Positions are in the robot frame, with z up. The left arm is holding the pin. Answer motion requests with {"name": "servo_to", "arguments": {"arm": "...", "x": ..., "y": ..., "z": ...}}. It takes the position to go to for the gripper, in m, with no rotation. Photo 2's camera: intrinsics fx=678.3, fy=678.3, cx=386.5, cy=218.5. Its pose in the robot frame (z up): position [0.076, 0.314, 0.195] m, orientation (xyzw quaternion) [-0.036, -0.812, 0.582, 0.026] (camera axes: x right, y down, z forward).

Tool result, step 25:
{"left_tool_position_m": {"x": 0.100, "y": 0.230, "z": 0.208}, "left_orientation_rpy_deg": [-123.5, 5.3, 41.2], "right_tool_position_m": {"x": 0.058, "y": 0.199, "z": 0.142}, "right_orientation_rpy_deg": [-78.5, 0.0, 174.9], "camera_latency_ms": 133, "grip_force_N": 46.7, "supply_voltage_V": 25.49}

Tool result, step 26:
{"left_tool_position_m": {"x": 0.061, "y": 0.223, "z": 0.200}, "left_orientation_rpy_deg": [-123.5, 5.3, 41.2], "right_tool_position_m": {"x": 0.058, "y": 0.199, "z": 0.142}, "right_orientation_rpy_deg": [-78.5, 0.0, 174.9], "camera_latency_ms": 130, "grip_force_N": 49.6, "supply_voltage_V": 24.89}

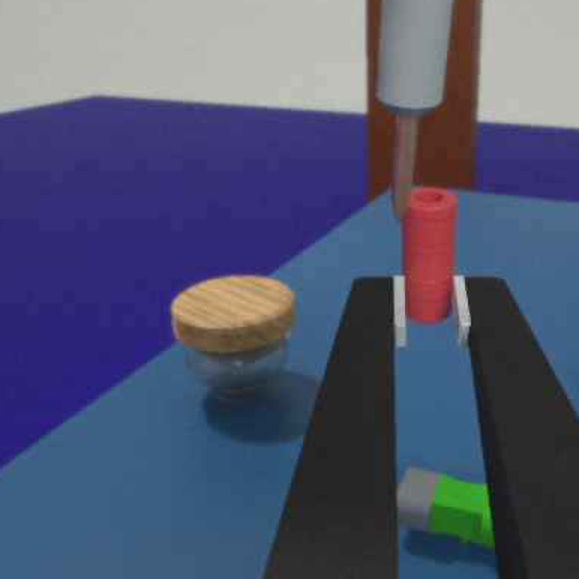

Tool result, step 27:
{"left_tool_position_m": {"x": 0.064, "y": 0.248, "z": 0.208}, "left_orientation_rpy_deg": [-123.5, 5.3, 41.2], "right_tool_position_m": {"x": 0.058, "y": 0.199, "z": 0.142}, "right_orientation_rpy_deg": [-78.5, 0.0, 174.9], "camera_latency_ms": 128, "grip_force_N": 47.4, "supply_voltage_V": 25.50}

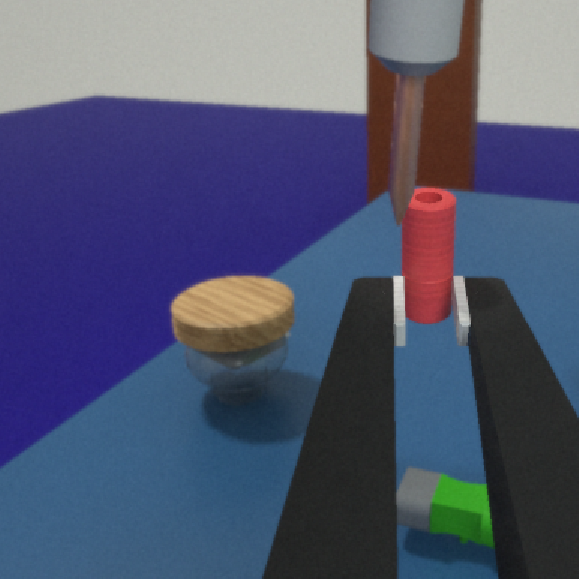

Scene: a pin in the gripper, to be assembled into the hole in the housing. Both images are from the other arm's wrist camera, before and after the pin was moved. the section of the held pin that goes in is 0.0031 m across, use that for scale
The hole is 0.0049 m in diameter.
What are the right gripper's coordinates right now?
{"x": 0.058, "y": 0.199, "z": 0.142}
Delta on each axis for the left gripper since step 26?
{"x": 0.003, "y": 0.025, "z": 0.008}
